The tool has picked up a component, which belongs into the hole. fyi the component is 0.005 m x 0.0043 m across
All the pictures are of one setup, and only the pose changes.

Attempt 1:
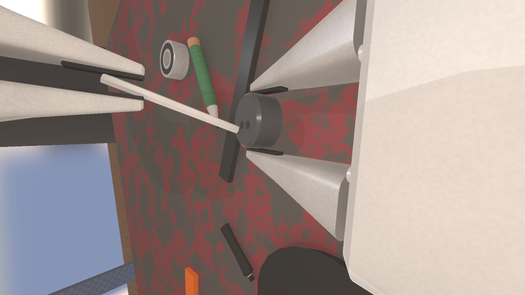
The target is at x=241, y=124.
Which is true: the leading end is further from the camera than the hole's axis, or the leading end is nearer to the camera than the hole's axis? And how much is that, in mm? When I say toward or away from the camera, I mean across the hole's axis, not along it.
further, 0.1 mm
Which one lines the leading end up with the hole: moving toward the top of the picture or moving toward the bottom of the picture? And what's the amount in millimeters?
up, 3.2 mm
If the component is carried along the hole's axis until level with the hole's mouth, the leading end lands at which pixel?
x=241, y=130

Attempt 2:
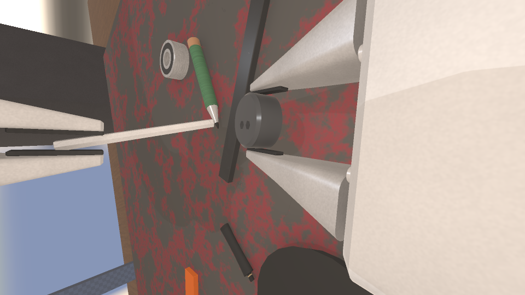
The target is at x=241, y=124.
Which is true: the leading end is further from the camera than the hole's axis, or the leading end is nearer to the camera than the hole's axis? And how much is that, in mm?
further, 2.6 mm
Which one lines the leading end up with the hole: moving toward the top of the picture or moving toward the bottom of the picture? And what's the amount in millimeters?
up, 0.1 mm
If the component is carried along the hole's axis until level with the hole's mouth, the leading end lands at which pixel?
x=240, y=125

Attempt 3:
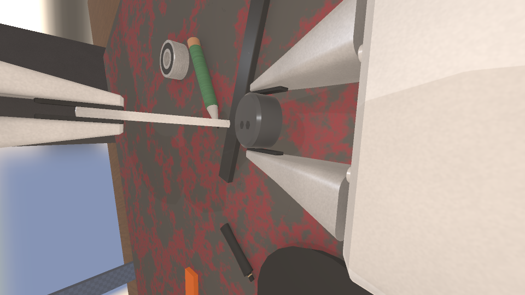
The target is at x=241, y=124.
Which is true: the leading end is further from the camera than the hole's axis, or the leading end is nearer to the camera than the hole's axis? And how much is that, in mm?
0.0 mm
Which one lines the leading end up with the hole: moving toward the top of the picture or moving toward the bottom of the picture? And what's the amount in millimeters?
0.0 mm
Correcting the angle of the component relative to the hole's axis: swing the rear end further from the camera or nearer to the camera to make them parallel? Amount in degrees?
0°
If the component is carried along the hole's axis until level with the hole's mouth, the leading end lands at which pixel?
x=241, y=124

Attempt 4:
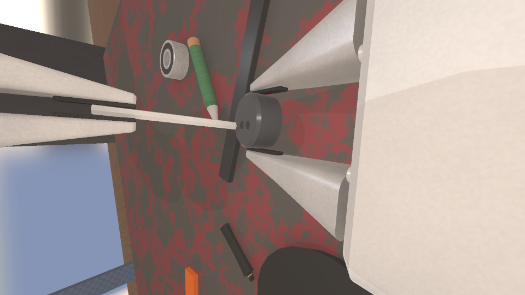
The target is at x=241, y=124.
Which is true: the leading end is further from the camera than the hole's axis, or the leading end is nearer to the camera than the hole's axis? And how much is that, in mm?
further, 2.0 mm
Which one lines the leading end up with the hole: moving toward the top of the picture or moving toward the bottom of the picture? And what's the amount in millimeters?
up, 0.9 mm
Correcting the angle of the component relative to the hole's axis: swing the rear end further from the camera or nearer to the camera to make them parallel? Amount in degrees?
further, 1°
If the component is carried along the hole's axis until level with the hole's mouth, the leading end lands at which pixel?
x=240, y=126

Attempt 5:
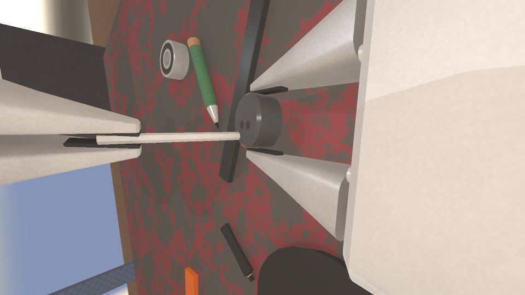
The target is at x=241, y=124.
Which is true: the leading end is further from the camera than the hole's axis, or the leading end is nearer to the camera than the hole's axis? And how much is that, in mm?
further, 0.1 mm
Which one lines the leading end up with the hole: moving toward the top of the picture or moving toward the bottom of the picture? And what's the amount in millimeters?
up, 6.8 mm
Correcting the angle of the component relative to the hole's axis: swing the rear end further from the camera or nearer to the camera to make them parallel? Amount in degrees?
0°
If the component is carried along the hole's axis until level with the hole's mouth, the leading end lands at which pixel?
x=241, y=135
